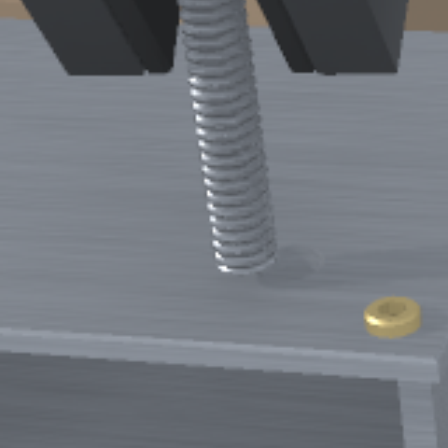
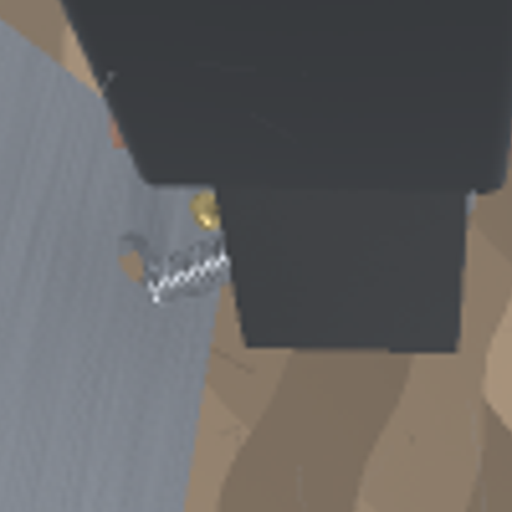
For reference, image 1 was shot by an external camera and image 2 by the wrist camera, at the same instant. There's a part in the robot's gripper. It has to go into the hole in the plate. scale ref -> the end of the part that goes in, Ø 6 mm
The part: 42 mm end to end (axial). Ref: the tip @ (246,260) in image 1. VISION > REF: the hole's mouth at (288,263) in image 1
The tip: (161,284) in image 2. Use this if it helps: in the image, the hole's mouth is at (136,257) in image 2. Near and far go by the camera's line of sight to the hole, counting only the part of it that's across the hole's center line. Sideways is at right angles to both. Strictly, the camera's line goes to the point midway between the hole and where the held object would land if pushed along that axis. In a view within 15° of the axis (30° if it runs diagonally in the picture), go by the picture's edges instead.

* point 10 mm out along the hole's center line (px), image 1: (275,165)
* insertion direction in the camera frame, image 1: [0.13, 0.86, 0.50]
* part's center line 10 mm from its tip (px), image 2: (222,259)
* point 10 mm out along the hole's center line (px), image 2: (197,231)
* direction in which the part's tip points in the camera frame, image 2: [-0.79, 0.20, 0.58]
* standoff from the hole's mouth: 1.8 mm
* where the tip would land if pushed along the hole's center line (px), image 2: (150,288)
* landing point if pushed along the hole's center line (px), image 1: (249,278)
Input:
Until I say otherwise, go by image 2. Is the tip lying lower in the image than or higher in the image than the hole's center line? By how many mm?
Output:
lower, 4.1 mm
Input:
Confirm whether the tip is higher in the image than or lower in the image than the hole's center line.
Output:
lower
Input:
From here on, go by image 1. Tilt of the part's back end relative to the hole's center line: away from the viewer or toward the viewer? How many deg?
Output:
0°
